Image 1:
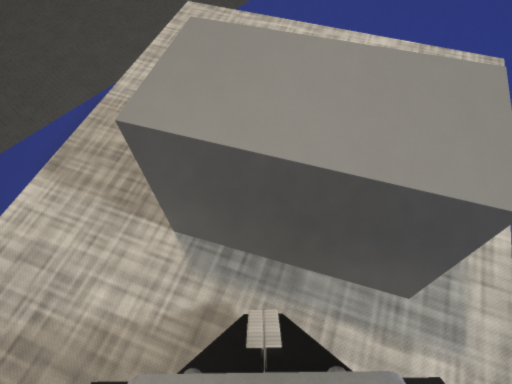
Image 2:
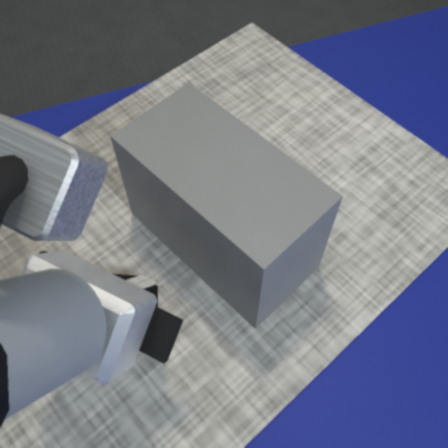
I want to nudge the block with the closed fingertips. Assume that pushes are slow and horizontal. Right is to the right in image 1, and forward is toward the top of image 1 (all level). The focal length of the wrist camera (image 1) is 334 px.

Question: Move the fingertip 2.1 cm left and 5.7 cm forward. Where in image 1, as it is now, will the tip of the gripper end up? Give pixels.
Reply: (219, 204)

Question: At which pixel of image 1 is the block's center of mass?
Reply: (306, 165)

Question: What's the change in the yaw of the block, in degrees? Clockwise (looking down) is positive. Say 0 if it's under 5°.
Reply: 15
